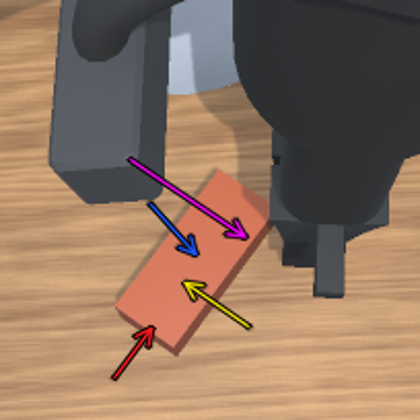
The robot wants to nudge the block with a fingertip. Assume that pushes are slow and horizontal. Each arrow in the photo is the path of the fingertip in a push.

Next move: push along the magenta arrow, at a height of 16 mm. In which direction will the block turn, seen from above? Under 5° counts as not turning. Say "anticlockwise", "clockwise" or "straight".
clockwise
